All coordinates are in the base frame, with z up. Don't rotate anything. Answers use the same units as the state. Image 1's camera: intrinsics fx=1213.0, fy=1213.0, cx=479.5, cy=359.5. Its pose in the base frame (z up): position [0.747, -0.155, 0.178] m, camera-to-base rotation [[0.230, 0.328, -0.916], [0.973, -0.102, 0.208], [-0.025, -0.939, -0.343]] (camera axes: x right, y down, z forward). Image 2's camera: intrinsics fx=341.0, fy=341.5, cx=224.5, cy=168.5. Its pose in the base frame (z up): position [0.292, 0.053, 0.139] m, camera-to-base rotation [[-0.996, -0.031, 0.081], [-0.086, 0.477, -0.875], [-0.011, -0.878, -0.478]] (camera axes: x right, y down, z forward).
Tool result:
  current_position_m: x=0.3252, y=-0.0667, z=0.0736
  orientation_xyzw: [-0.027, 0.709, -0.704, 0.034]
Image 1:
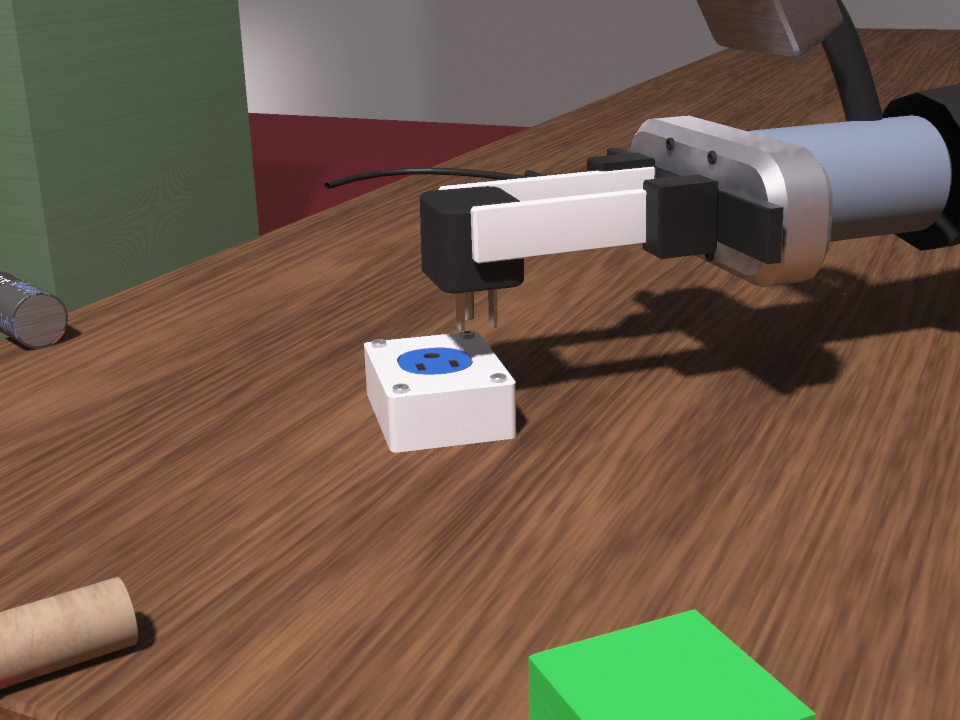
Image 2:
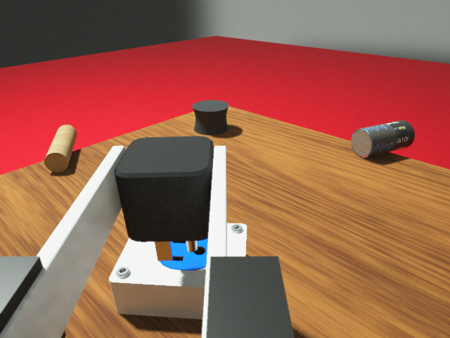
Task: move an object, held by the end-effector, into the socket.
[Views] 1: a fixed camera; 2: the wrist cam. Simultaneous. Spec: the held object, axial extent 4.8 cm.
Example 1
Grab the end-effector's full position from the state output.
x=0.3252, y=-0.0667, z=0.0736

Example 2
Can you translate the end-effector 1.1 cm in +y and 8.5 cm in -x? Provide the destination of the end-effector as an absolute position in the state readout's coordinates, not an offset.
x=0.2402, y=-0.0557, z=0.0736
